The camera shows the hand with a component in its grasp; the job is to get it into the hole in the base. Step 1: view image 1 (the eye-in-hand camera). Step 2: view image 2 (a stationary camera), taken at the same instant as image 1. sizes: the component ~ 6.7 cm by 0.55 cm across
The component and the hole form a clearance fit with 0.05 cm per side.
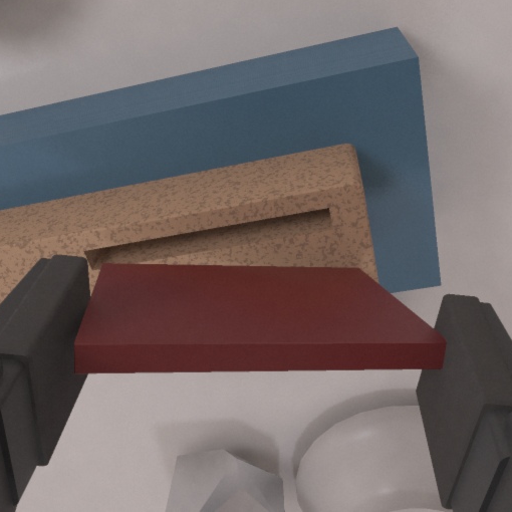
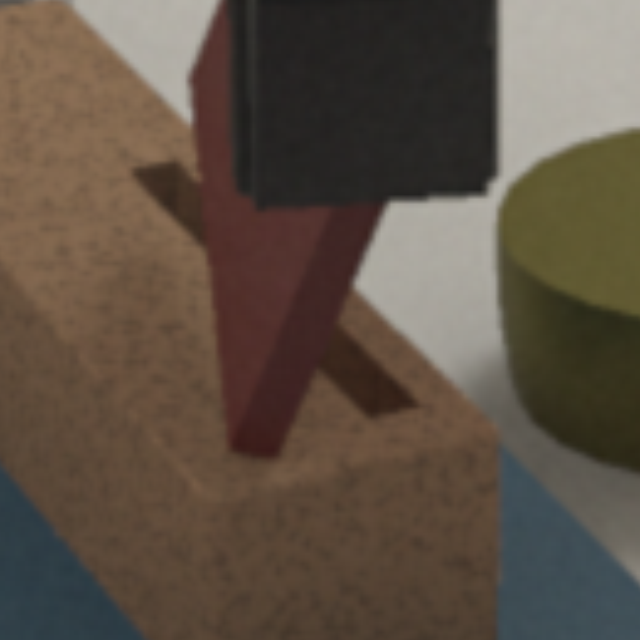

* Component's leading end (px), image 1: [235, 275]
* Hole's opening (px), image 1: [205, 240]
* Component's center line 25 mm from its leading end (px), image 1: [249, 306]
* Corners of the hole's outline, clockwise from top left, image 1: [83, 251], [329, 207], [333, 229], [92, 270]
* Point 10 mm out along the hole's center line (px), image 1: [199, 260]
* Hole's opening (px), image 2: [268, 283]
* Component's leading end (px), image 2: [229, 262]
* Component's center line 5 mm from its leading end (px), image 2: [244, 228]
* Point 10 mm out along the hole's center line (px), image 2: [266, 204]
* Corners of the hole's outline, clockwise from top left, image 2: [126, 170], [177, 159], [422, 406], [367, 419]
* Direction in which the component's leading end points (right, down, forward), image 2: [-0.32, 0.77, 0.55]
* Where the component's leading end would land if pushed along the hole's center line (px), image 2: [231, 323]
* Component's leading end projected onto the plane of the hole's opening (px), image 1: [237, 260]
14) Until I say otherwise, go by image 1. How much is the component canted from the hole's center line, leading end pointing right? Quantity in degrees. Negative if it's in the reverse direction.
-9
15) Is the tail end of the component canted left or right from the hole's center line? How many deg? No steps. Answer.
9 degrees right
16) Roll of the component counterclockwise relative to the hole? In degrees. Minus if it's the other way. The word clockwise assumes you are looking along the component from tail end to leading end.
-18
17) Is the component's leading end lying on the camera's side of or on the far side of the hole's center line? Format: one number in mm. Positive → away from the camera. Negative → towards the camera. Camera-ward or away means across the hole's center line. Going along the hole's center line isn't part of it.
3.8
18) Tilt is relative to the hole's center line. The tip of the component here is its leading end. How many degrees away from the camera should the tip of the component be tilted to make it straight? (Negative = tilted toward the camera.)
-20°
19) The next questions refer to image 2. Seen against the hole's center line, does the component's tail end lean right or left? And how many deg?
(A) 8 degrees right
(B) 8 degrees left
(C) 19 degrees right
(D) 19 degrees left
C
